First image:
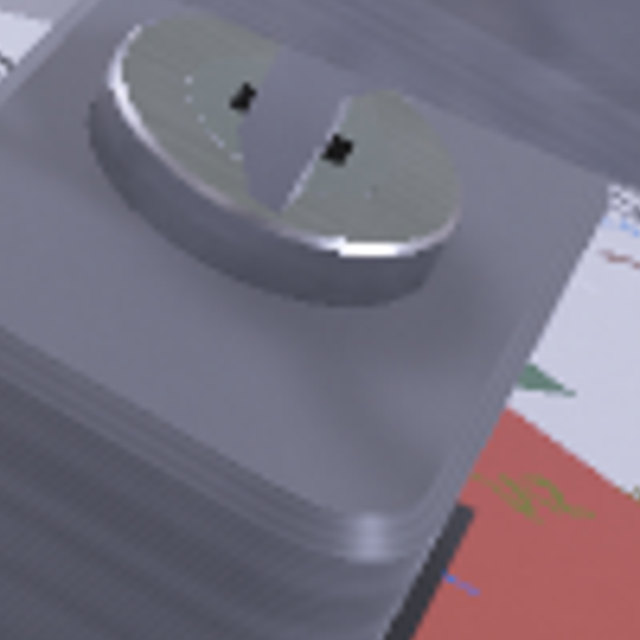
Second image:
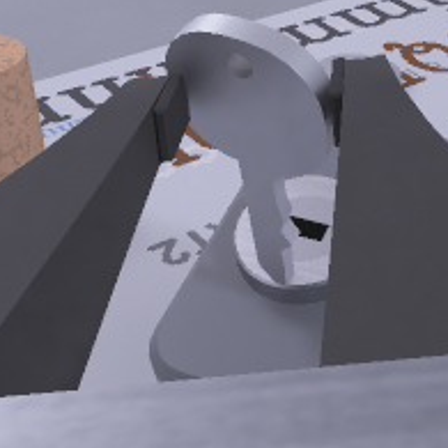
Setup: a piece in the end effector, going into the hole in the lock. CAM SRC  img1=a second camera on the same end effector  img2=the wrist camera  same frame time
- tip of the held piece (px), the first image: [271, 197]
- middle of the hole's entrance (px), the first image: [291, 125]
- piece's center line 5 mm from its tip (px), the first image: [312, 123]
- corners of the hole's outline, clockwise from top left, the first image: [245, 83], [355, 145], [339, 168], [227, 105]
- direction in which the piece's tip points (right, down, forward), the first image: [-0.42, 0.83, 0.37]
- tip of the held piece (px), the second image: [284, 277]
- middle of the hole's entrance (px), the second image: [303, 228]
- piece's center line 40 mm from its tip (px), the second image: [248, 73]
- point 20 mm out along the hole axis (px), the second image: [283, 135]
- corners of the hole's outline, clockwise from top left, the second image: [286, 214], [330, 225], [321, 242], [277, 230]
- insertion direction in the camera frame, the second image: [0.08, 0.76, 0.64]
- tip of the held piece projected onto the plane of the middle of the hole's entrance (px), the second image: [285, 282]
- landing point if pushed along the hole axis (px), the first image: [264, 212]
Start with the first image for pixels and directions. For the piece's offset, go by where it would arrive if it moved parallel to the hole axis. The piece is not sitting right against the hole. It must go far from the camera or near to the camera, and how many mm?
Far from the camera, by 9.8 mm.
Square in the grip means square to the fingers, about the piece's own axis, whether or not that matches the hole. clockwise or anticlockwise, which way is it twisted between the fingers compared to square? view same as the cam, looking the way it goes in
clockwise
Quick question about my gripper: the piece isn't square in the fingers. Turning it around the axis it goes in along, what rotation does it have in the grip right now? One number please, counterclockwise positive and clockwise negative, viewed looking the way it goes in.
-29°
